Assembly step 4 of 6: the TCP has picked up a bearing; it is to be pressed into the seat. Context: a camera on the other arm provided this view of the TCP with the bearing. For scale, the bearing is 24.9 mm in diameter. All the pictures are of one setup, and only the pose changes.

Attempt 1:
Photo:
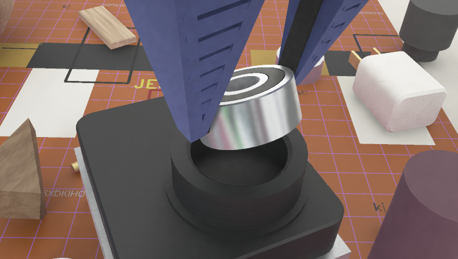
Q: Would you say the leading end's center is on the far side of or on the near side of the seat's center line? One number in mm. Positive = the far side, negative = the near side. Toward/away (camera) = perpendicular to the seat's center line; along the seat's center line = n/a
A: -2.4
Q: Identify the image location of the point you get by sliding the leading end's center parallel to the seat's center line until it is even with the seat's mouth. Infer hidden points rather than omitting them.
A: [247, 153]
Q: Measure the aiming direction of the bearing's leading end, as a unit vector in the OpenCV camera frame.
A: [0.24, 0.89, 0.39]

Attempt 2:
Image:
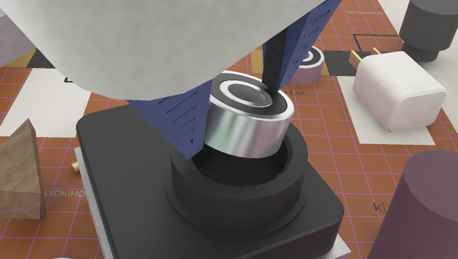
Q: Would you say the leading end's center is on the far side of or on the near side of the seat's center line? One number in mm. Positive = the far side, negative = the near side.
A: 1.4
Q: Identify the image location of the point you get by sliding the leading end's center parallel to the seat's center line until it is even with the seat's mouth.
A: [233, 142]
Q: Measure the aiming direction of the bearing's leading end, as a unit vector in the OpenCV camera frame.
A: [-0.27, 0.84, 0.47]

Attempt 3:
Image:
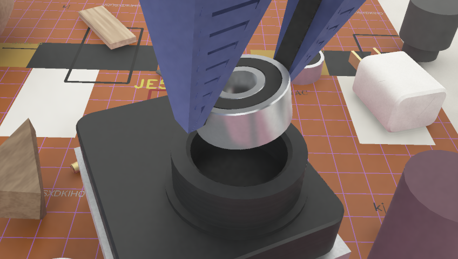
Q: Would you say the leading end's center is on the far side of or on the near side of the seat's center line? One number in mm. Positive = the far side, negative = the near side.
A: 4.0
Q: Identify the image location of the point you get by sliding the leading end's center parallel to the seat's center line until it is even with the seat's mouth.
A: [241, 136]
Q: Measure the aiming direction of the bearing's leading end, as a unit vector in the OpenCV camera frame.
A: [0.14, 0.75, 0.65]

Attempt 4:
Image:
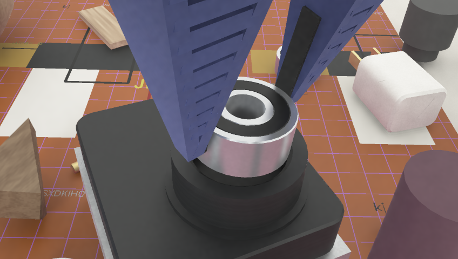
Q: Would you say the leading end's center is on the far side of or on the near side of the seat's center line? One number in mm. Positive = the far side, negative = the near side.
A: -3.0
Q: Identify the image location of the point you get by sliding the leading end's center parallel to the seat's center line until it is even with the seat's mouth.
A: [238, 154]
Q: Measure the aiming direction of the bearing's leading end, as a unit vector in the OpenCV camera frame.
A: [-0.10, 0.75, 0.65]

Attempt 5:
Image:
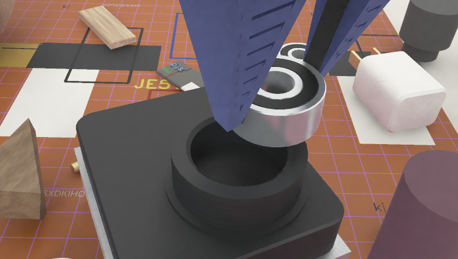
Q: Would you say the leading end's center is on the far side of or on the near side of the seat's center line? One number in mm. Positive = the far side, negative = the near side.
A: 9.1
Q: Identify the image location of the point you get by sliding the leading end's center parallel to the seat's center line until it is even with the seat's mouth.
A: [271, 126]
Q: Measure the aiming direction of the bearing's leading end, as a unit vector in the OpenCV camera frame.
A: [-0.01, 0.73, 0.69]

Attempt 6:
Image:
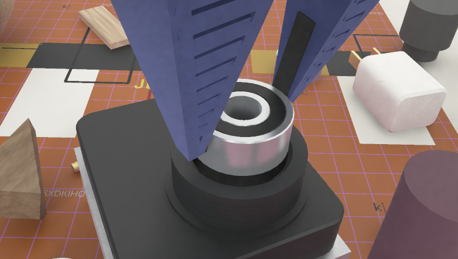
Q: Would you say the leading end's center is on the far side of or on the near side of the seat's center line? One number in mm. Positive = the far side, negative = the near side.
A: 0.0
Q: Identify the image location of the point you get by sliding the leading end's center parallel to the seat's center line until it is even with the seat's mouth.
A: [239, 146]
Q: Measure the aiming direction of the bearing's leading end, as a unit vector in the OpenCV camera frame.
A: [-0.04, 0.75, 0.66]
